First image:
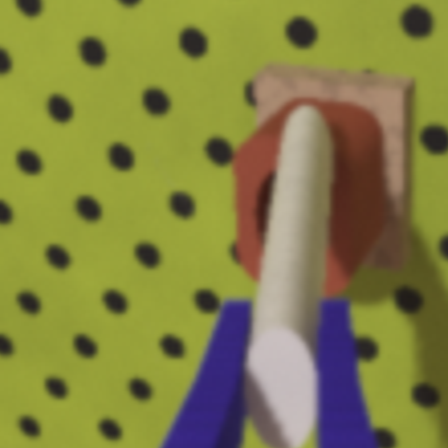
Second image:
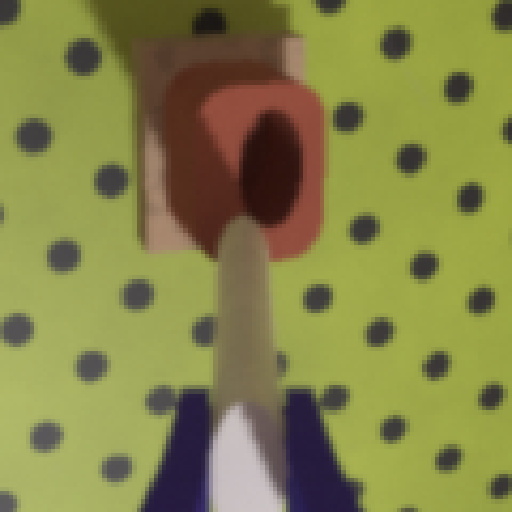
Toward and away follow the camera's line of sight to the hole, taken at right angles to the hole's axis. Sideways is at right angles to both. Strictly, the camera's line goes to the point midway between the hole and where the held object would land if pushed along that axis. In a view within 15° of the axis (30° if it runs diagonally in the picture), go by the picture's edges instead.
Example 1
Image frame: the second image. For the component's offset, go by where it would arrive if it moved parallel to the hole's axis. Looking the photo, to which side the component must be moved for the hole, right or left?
Right
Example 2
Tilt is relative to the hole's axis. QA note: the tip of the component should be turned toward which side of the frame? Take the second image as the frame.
Left
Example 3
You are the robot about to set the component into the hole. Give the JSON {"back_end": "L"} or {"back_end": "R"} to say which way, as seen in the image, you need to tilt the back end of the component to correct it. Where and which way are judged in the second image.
{"back_end": "R"}
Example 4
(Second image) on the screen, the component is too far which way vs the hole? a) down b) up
a
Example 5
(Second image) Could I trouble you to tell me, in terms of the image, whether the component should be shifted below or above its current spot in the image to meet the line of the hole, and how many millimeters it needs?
Above, 20 mm
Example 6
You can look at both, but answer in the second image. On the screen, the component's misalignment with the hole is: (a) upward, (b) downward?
(b) downward
